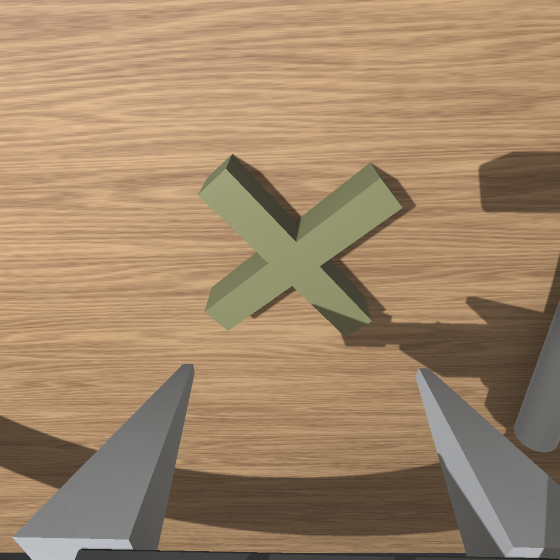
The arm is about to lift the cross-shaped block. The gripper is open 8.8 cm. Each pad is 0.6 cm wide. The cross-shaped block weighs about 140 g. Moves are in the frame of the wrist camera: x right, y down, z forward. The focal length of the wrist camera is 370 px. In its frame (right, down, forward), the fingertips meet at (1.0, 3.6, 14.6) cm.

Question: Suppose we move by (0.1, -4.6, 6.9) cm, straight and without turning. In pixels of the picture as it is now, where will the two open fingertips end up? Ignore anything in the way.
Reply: (223, 260) and (374, 262)

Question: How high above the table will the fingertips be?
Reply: 3.5 cm

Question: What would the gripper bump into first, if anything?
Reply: Nothing
